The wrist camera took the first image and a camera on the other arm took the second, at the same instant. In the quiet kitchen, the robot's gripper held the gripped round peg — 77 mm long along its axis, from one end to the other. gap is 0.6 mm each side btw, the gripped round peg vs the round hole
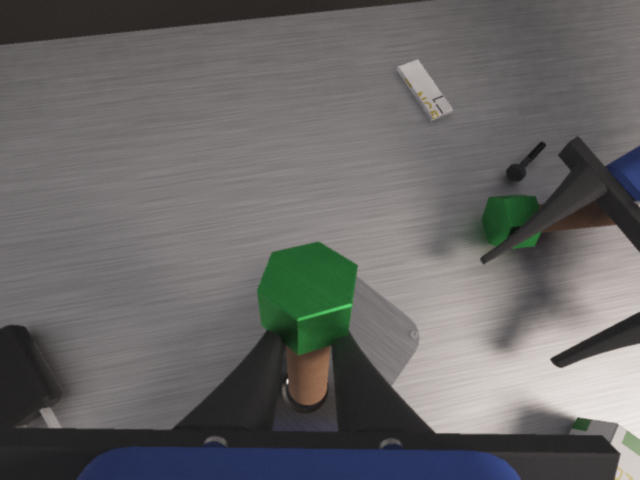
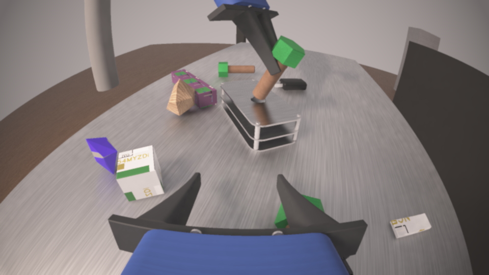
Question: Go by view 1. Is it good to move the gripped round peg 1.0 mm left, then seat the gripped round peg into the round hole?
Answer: No. Tilt the gripped round peg's back end 27 degrees down in the image, pivoting on its tip. Then make that move, and push it straight in.
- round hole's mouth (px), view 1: [305, 388]
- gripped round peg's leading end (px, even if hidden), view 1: [307, 387]
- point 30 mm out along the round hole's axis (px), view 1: [306, 390]
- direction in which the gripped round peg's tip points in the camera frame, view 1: [-0.03, 0.73, 0.69]
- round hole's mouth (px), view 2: [258, 98]
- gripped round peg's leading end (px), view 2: [258, 96]
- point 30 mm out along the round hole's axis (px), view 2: [259, 75]
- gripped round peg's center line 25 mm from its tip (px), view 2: [268, 80]
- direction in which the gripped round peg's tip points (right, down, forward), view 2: [-0.43, 0.59, 0.68]
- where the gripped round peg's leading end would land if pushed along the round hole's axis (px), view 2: [258, 99]
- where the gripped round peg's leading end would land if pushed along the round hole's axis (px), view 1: [307, 387]
